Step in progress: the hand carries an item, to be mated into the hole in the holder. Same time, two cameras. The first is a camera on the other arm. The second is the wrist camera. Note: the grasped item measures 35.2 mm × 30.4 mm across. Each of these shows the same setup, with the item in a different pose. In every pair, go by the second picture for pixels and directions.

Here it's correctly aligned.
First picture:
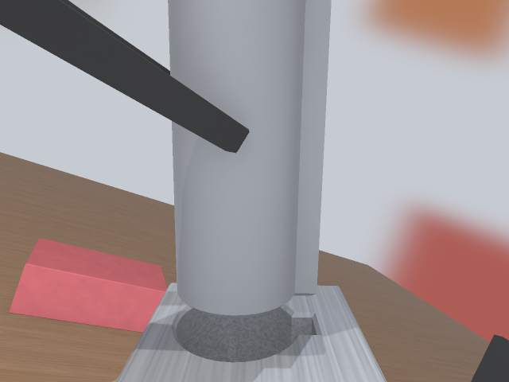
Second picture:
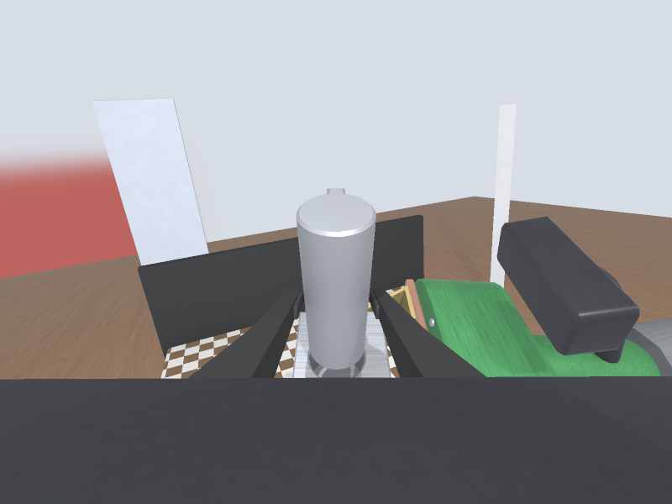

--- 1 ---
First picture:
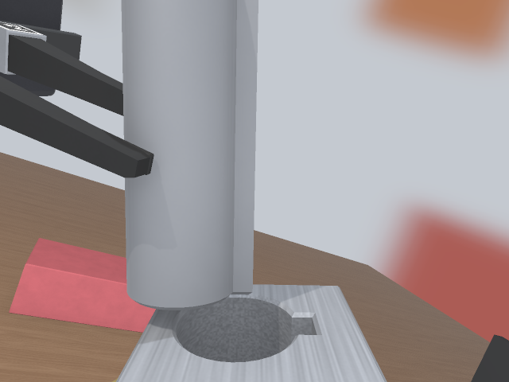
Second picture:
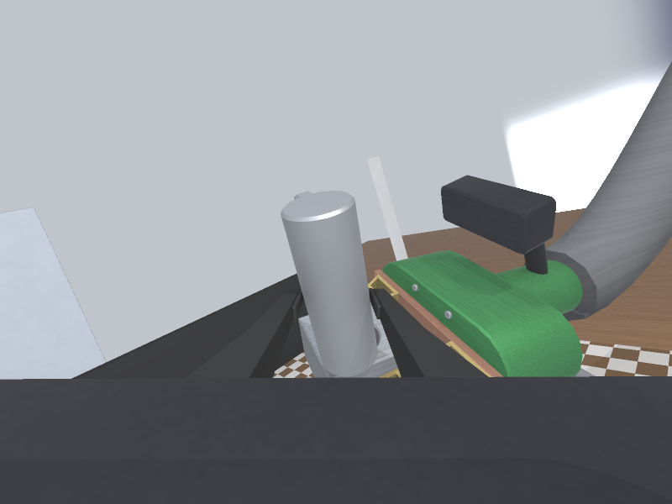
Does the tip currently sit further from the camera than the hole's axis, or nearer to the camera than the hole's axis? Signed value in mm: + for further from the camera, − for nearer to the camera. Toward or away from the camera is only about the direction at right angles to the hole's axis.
-18.3

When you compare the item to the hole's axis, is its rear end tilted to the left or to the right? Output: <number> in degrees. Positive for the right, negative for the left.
-5

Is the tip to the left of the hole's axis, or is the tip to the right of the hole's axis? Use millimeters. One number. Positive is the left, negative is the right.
2.7
